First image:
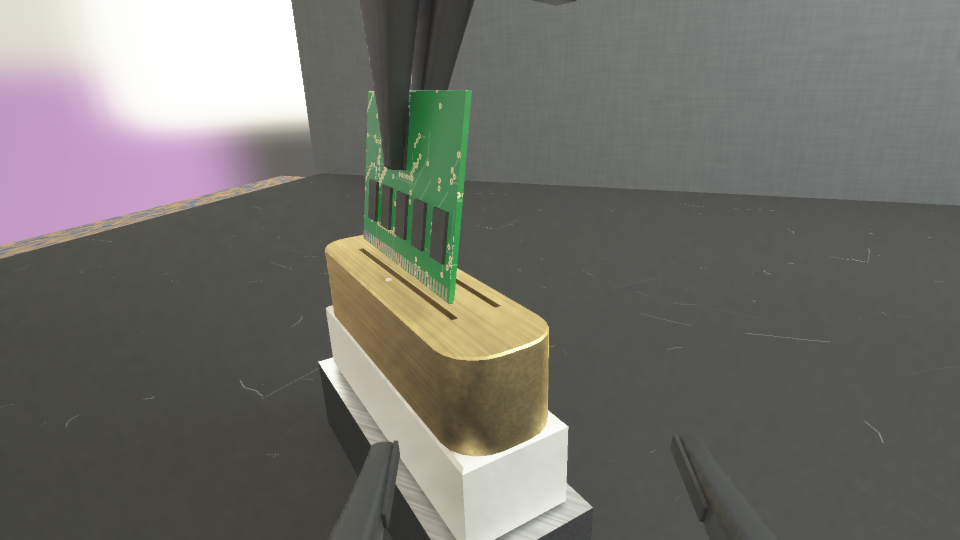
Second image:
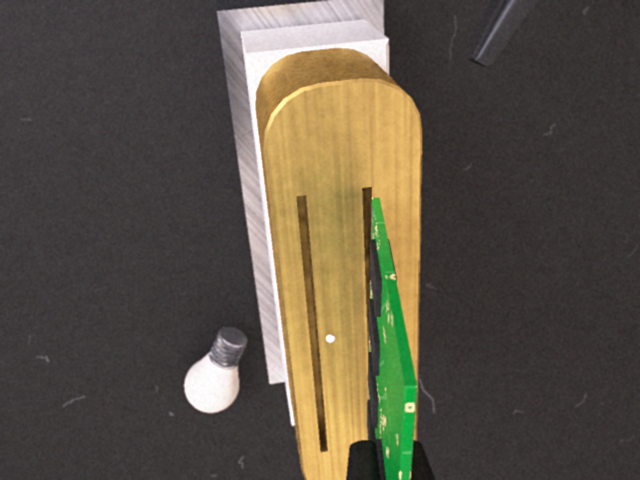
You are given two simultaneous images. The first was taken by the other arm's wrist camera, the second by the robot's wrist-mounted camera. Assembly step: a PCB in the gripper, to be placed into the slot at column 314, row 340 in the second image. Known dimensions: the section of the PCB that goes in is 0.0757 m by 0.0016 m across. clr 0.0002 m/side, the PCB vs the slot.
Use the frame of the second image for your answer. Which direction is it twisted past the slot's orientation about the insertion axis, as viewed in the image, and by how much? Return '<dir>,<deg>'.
clockwise,2
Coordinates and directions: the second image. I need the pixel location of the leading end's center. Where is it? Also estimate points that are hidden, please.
(372, 342)
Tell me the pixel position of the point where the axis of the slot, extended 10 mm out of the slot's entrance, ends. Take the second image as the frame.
(320, 368)
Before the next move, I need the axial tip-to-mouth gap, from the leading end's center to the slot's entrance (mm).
4.2 mm
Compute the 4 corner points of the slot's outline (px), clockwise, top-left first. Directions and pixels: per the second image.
(296, 201), (306, 200), (327, 448), (320, 449)
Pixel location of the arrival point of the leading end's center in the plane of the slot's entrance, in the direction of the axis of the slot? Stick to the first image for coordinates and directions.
(401, 277)
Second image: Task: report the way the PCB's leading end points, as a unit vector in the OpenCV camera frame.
[-0.01, -0.50, 0.86]
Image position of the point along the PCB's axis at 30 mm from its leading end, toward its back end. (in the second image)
(384, 443)
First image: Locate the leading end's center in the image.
(400, 265)
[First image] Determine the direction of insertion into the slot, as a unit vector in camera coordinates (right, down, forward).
[0.03, 0.94, 0.35]
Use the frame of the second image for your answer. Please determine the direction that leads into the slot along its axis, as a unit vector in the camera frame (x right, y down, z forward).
[-0.15, -0.48, 0.86]
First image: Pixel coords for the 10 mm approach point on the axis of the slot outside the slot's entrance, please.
(435, 241)
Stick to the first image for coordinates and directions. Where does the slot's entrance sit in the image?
(437, 268)
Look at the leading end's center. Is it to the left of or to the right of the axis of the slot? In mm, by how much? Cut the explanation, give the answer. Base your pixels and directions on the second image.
Right, 13.0 mm
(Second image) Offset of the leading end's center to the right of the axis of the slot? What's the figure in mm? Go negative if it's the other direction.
+13.0
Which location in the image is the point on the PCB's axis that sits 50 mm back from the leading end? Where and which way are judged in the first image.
(408, 106)
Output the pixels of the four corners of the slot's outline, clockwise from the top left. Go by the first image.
(392, 243), (397, 242), (498, 304), (492, 306)
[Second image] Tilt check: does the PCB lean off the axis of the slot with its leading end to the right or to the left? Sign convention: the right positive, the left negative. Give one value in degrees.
+9
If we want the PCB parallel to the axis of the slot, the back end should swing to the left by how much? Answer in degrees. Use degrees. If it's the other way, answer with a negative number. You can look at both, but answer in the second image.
-9
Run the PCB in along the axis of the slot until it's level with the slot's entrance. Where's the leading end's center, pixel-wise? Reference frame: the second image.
(368, 331)
